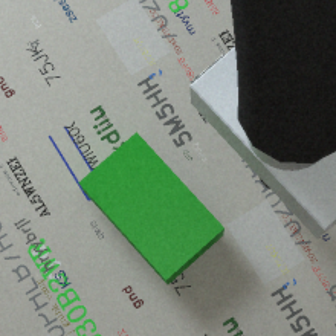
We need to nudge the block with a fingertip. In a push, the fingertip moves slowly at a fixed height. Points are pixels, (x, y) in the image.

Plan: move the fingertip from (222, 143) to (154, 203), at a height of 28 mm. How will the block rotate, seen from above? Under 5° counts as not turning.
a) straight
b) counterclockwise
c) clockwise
a
